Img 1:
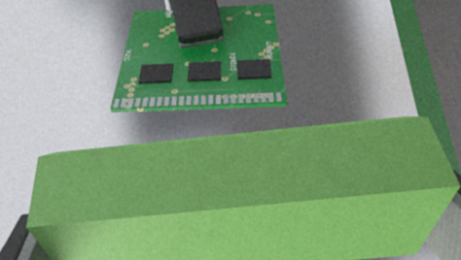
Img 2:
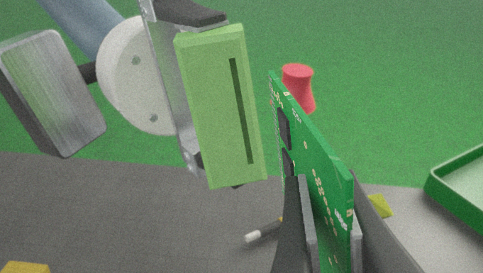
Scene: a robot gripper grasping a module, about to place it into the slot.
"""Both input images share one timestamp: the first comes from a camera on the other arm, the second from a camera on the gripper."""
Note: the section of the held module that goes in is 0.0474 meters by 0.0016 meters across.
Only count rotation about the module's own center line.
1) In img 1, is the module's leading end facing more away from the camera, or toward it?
Toward
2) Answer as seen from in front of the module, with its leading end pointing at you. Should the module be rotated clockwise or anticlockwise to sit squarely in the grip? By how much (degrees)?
1.4 degrees clockwise
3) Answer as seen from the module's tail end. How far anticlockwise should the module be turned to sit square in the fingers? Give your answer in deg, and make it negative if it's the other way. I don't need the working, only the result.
1.4
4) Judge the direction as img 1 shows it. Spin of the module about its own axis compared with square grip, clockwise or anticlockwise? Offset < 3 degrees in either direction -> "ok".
ok
